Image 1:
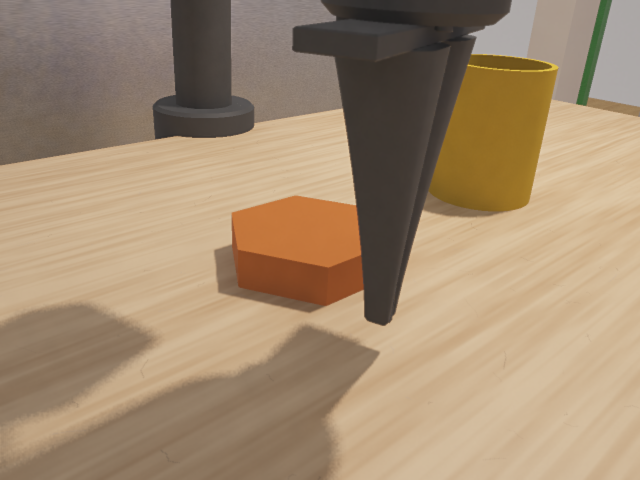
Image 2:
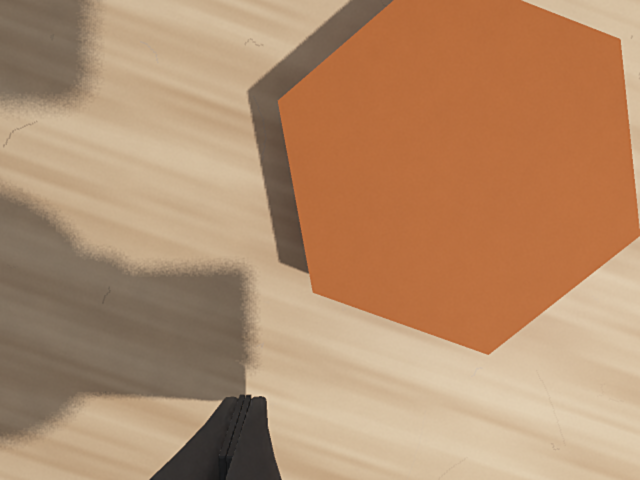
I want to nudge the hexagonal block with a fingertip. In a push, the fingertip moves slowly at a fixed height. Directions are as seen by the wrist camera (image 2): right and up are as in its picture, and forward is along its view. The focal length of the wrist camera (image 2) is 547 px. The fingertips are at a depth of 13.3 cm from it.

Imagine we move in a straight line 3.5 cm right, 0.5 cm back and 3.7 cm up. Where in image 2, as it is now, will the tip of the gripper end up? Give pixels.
[390, 263]

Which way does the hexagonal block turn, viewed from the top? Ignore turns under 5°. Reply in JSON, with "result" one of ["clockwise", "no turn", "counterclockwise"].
{"result": "no turn"}

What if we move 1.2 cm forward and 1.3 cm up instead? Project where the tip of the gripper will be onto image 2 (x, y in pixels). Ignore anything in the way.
[252, 348]

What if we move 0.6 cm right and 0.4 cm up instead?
[271, 397]
